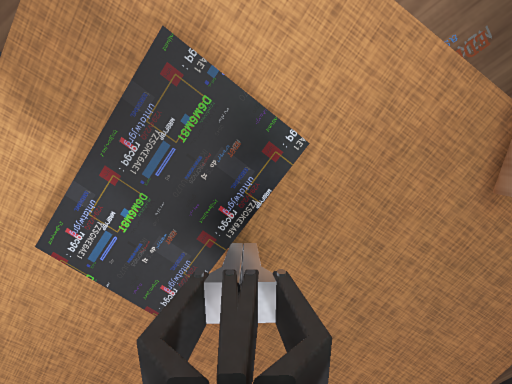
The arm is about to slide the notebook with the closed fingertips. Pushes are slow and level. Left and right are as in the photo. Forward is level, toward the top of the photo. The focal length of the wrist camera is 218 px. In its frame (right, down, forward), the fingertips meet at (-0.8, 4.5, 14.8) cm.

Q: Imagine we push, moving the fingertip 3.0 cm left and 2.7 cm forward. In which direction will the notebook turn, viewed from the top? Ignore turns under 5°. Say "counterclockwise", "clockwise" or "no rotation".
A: no rotation

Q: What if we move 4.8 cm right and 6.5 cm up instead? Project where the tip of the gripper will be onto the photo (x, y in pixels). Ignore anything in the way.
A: (361, 345)
